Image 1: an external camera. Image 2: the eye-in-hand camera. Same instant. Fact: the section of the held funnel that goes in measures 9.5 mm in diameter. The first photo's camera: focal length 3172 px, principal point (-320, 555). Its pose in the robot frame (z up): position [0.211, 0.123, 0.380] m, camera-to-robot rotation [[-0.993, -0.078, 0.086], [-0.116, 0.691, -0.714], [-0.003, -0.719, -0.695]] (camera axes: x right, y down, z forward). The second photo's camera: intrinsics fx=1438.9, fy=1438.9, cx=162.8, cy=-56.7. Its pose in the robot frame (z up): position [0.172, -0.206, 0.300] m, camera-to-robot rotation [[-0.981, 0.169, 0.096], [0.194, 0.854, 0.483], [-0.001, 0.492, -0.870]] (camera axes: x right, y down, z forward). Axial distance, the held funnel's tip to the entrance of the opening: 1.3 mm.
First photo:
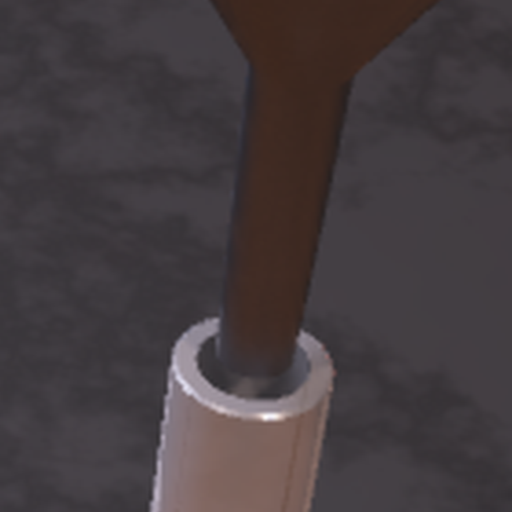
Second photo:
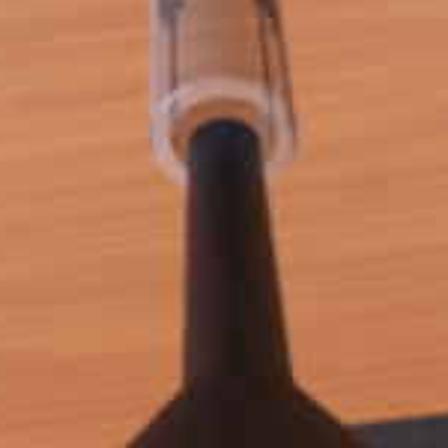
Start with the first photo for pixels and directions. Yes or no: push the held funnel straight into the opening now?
Yes. It's lined up and straight, so guide it straight in.
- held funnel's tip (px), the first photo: (255, 353)
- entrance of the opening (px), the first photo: (253, 363)
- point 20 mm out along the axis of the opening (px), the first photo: (279, 198)
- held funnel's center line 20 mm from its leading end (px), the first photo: (281, 186)
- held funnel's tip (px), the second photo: (224, 147)
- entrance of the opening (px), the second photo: (223, 139)
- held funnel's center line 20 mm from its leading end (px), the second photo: (231, 282)
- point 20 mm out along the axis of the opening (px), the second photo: (231, 272)
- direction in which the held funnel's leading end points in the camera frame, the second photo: [0.00, -0.49, 0.87]
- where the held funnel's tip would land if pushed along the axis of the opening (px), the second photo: (223, 139)
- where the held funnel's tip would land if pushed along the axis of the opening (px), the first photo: (253, 363)
